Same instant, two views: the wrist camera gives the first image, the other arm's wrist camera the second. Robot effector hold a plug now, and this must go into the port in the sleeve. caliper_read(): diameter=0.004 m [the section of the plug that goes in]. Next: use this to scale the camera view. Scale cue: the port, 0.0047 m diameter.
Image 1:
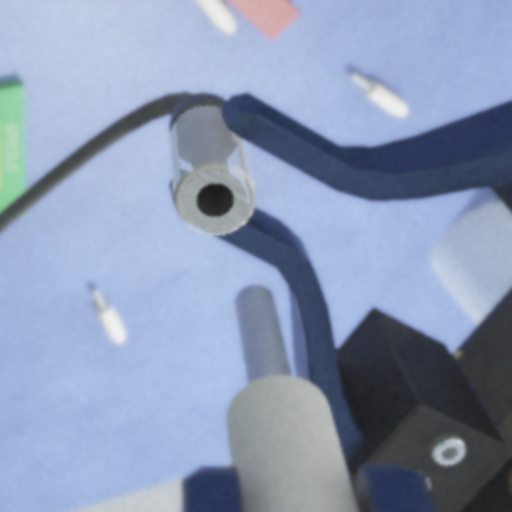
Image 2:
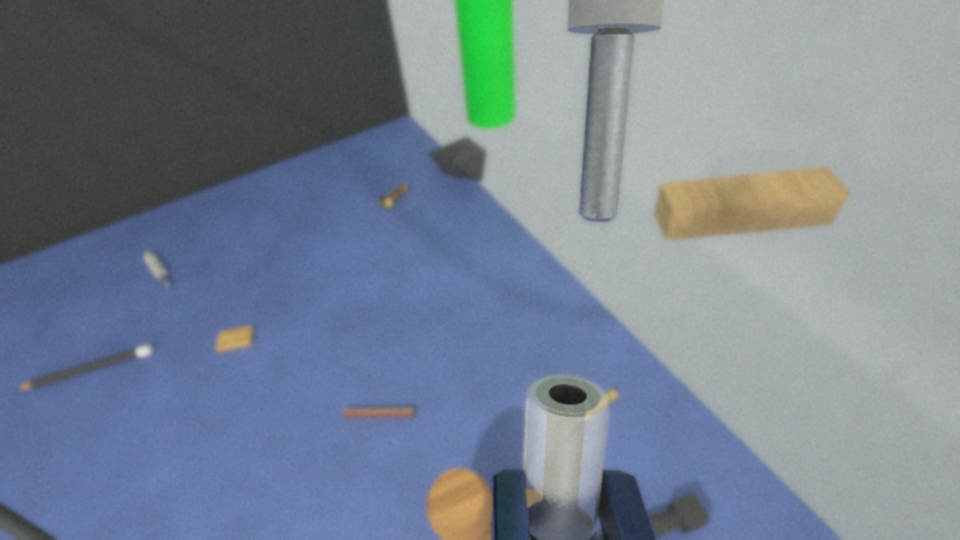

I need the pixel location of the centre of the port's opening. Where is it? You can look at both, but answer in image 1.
(215, 199)
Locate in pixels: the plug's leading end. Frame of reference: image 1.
(254, 298)
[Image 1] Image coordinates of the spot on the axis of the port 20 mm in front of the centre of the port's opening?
(228, 287)
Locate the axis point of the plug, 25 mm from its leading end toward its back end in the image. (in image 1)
(289, 480)
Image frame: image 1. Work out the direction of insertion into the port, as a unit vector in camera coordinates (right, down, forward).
[-0.01, -0.36, 0.93]
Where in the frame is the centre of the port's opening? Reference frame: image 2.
(567, 394)
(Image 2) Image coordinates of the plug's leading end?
(597, 219)
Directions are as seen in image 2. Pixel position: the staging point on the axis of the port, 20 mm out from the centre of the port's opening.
(578, 237)
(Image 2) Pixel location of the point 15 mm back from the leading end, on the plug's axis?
(610, 64)
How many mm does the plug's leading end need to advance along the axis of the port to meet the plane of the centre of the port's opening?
22 mm
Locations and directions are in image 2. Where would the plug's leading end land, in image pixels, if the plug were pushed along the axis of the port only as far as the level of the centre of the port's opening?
(582, 403)
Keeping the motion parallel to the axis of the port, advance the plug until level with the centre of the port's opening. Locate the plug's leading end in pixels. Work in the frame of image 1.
(234, 197)
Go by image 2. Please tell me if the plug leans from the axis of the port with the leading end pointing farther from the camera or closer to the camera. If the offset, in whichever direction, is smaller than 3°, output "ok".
ok
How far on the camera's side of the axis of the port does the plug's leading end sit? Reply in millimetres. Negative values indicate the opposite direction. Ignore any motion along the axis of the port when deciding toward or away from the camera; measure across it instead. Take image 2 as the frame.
1
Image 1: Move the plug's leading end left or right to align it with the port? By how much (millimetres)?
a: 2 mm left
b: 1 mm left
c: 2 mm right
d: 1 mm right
a
